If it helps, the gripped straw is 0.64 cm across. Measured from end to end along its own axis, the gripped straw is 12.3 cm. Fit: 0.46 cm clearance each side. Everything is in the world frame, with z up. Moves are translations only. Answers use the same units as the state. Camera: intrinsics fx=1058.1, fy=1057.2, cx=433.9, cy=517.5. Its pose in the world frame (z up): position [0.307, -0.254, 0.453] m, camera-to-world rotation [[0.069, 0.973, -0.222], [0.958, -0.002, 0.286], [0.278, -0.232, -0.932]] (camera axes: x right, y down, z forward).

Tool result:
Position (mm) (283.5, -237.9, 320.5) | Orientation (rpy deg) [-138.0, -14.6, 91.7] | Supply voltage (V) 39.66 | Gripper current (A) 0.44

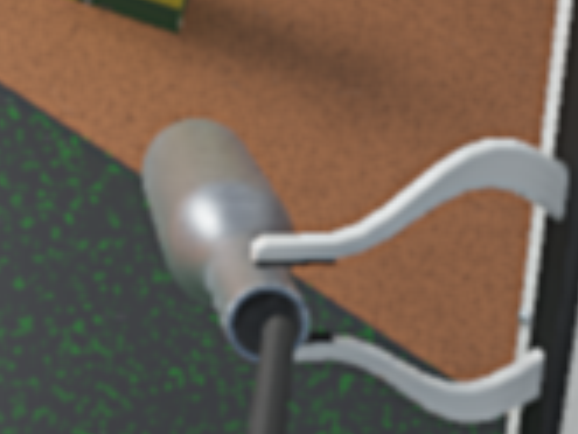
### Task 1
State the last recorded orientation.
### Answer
[-138.0, -14.6, 91.7]

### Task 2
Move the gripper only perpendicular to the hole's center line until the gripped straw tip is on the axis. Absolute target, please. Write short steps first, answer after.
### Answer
Now at (283.5, -237.9, 320.5)
Move by (3.7, 1.0, -3.8)
x: 283.5 + 3.7 = 287.2
y: -237.9 + 1.0 = -236.9
z: 320.5 - 3.8 = 316.7
Answer: (287.2, -236.9, 316.7)
